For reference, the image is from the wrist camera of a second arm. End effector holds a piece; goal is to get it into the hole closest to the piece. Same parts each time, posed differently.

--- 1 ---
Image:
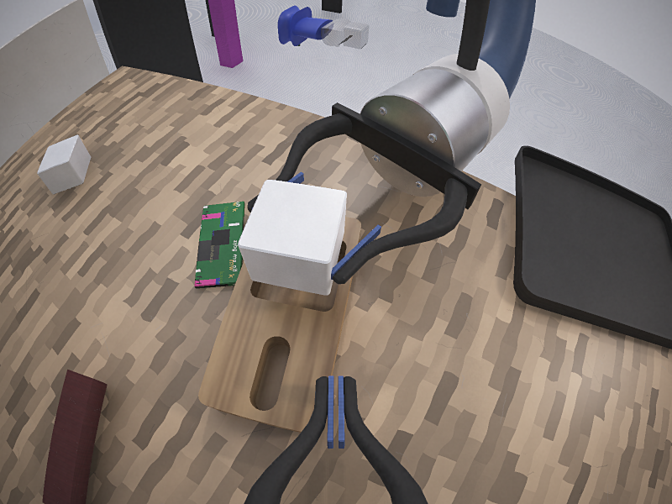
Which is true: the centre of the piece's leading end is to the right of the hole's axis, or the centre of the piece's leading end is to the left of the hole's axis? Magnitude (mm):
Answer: right, 0.6 mm

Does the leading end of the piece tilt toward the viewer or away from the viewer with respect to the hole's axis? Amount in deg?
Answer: 0°

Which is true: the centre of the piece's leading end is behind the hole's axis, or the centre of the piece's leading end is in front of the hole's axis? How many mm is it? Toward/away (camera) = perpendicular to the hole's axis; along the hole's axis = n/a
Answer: in front, 2.5 mm

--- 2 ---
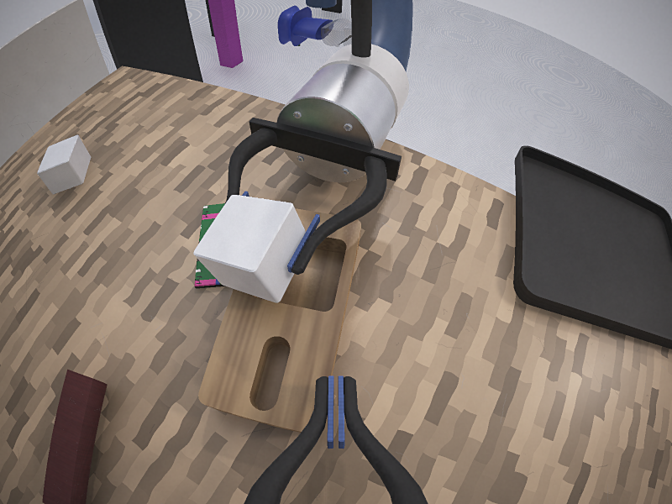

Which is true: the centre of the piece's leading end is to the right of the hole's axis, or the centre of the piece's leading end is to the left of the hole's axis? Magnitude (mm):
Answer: left, 18.0 mm

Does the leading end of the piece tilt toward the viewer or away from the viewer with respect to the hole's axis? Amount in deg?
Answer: toward, 6°

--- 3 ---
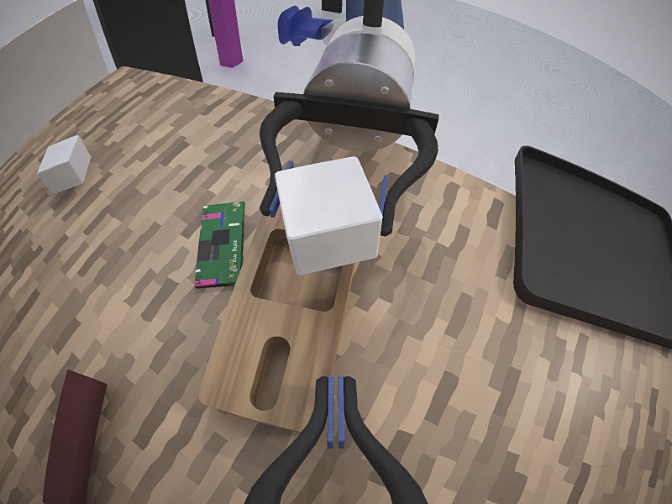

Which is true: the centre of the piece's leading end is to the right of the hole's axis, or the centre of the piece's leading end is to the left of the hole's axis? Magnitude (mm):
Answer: right, 16.4 mm

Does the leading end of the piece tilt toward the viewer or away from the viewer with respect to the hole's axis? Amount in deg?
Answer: 0°

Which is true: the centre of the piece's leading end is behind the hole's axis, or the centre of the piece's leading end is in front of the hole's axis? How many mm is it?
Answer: behind, 4.4 mm

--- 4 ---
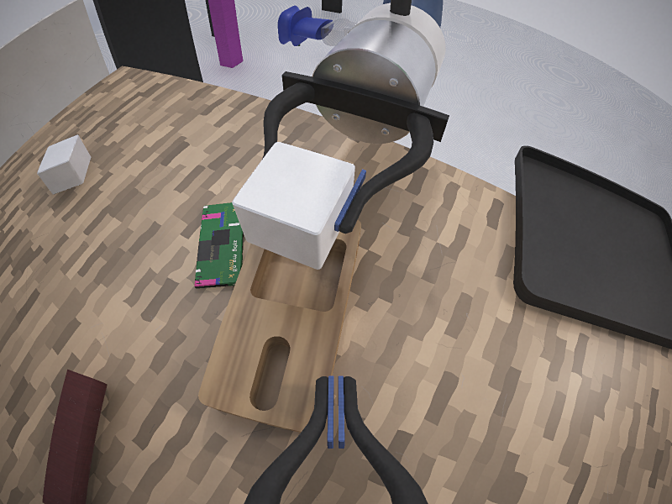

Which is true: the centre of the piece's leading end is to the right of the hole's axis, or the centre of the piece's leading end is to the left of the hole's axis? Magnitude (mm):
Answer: right, 2.8 mm

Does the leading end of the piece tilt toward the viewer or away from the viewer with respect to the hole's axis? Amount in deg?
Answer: away, 3°

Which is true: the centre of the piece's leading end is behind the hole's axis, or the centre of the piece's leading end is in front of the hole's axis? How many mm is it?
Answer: behind, 6.9 mm
